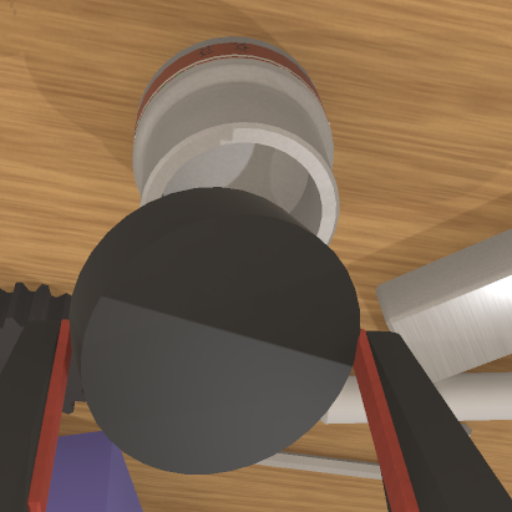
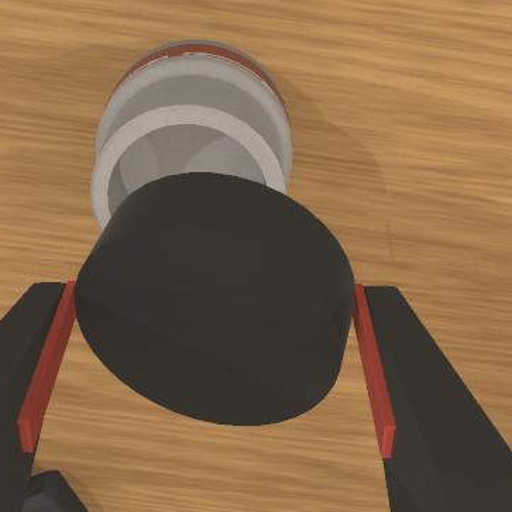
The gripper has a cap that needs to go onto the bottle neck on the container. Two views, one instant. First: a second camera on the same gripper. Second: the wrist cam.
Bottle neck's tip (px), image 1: (239,219)
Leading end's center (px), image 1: (201,316)
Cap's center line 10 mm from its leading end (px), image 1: (219,345)
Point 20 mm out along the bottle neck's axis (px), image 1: (247,281)
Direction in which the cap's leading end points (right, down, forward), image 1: [-0.27, -0.45, 0.85]
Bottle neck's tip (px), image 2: (187,200)
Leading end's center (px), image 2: (226,278)
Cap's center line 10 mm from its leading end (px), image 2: (209,321)
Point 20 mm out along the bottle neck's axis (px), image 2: (180,249)
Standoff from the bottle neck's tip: 29.9 mm
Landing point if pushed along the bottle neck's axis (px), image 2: (229,200)
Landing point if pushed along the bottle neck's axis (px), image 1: (197,218)
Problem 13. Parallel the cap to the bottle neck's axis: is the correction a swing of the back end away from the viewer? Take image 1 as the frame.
Yes
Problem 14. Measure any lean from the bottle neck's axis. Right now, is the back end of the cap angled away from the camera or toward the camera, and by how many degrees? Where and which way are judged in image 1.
Toward the camera, 11 degrees
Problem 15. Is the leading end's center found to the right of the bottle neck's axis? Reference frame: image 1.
No
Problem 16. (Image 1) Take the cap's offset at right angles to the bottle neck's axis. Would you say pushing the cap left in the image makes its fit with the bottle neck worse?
Yes
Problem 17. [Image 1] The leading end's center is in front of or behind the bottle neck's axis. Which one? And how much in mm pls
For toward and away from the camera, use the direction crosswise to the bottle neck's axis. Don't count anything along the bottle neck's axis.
In front, 1.0 mm
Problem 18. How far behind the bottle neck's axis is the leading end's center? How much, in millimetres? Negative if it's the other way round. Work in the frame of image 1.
-1.0
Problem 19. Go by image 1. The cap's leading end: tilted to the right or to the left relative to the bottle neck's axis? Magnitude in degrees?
Left, 16°
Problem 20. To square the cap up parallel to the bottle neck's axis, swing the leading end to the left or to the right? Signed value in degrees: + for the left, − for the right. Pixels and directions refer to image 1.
-16
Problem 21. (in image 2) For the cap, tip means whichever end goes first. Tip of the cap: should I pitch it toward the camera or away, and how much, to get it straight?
Away, 14°
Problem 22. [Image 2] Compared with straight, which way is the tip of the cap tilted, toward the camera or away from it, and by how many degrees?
Toward the camera, 14°
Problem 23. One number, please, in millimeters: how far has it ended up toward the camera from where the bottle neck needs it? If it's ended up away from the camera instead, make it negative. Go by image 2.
+0.9 mm
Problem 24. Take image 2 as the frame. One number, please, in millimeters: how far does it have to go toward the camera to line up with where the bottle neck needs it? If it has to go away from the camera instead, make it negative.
-0.9 mm
